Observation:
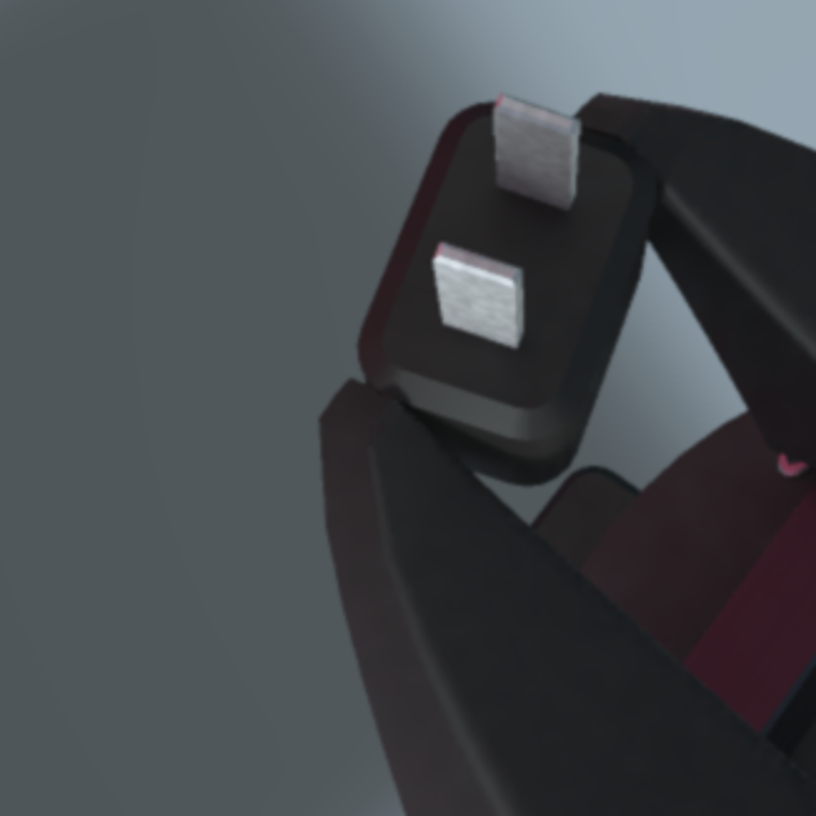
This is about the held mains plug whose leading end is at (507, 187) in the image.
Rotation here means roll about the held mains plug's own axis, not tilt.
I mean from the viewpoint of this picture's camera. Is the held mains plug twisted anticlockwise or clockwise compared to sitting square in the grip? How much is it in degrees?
18° anticlockwise
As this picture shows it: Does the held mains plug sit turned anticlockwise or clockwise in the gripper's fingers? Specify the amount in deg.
18° anticlockwise
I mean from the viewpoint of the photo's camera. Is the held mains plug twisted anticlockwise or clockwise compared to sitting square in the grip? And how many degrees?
18° anticlockwise
